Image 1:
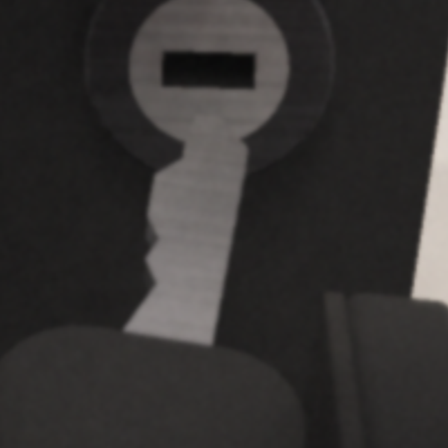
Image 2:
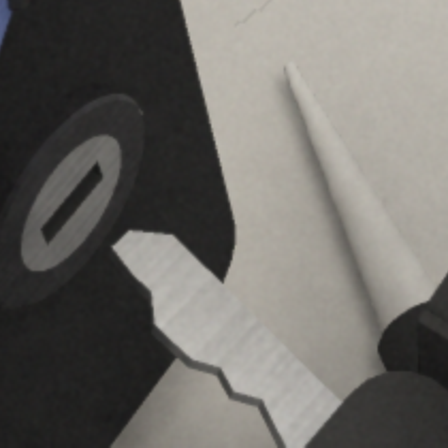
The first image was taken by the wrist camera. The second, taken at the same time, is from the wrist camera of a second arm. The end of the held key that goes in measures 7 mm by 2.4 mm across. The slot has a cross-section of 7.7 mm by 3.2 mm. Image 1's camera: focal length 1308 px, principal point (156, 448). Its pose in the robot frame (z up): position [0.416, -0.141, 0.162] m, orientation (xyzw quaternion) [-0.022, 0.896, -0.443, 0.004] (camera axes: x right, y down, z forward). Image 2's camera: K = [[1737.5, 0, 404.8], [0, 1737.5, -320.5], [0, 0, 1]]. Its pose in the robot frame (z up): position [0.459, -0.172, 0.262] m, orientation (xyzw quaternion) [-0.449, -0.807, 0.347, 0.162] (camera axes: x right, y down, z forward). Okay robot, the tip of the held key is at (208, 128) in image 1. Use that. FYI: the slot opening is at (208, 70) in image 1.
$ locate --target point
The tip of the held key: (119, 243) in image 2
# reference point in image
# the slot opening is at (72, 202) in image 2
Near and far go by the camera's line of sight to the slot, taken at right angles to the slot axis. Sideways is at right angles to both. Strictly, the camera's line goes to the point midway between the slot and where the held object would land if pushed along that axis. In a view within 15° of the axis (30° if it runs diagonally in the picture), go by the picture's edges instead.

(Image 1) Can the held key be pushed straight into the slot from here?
No. Swing the held key's rear end 7° right and 17° closer to the camera, pivoting on its leading end. Roll it 4° counterclockwise, as seen from its rear end. Shift the held key 3.0 mm closer to the camera. Then guide it straight in.
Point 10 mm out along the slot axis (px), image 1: (207, 120)
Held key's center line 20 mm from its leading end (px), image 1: (167, 315)
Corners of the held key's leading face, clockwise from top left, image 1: (196, 114), (222, 118), (219, 142), (194, 138)
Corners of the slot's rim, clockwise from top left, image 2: (97, 160), (103, 178), (47, 245), (39, 228)
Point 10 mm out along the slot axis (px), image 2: (160, 258)
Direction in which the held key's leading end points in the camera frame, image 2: [-0.74, -0.62, 0.25]
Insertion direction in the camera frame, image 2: [-0.84, -0.36, 0.41]
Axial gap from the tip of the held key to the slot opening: 4.7 mm
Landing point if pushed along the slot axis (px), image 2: (79, 218)
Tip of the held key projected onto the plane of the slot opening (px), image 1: (208, 105)

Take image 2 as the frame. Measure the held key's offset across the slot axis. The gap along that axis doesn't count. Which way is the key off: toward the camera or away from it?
Away from the camera, 2.9 mm.

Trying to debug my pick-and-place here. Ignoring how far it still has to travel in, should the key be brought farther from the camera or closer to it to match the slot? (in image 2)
Closer
